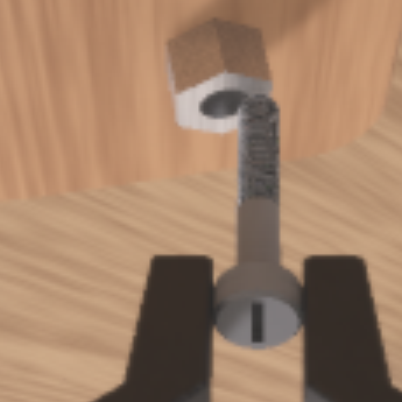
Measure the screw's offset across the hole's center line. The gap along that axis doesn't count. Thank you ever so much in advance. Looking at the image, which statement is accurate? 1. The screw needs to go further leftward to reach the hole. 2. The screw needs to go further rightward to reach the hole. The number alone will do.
1
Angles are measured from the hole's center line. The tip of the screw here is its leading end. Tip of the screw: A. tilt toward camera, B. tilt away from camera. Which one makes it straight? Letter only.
A
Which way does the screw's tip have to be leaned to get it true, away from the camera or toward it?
Toward
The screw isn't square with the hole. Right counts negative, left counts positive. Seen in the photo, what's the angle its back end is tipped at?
9°
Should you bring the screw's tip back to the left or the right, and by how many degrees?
The left, 9°
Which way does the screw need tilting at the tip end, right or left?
Left
